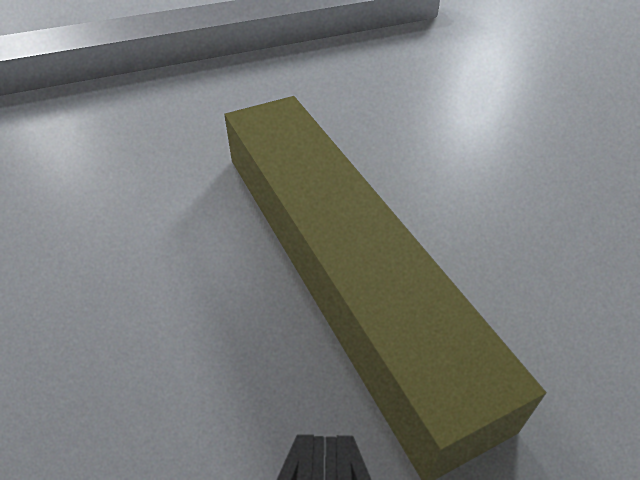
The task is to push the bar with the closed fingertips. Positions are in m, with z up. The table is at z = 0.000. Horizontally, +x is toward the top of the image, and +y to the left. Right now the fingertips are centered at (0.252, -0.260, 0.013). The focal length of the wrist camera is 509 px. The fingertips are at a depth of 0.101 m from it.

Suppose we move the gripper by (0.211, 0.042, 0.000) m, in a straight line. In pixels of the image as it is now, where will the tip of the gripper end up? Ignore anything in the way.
(235, 7)

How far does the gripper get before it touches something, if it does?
About 0.048 m

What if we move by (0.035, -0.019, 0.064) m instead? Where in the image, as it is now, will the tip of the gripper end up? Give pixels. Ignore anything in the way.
(451, 55)

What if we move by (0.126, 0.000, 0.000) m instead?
(322, 102)
